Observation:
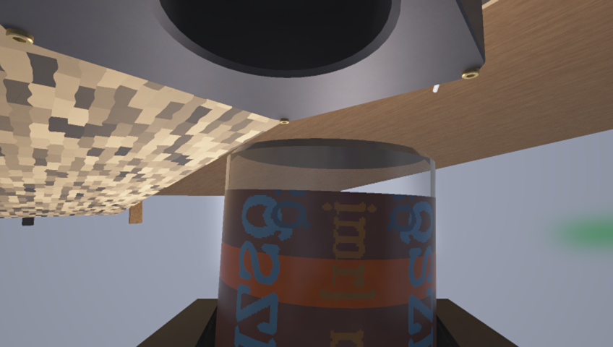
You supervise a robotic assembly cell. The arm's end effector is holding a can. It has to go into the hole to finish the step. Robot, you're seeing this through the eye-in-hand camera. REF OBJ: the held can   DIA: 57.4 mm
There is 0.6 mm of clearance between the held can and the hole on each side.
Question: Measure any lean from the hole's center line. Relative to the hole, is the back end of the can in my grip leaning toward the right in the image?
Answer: No
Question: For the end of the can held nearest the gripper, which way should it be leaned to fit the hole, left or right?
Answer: right
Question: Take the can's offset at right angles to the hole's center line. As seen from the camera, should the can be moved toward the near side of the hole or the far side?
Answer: near
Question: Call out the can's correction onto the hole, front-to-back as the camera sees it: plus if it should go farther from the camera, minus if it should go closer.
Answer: -11.0 mm
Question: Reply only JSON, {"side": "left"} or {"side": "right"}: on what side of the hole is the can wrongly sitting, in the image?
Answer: {"side": "right"}
